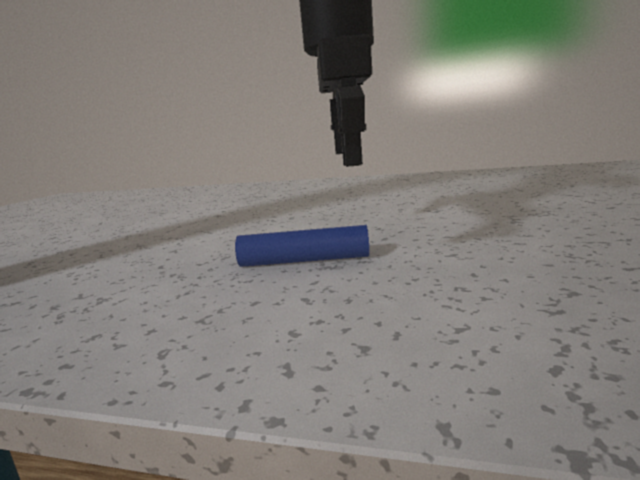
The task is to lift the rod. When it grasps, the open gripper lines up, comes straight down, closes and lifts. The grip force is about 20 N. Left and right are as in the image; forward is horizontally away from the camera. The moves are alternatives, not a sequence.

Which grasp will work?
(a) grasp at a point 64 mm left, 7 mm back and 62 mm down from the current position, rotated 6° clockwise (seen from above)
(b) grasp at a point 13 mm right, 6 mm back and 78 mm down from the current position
(b)

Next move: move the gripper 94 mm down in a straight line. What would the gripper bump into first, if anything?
The table

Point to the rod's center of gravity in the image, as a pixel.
(303, 245)

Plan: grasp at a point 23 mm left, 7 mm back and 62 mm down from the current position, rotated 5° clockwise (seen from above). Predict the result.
It slips out of the fingers as they lift.

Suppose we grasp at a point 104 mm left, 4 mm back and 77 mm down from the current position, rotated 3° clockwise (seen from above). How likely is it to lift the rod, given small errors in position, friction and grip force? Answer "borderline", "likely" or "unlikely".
likely

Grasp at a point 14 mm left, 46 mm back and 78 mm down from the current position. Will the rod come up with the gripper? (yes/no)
yes
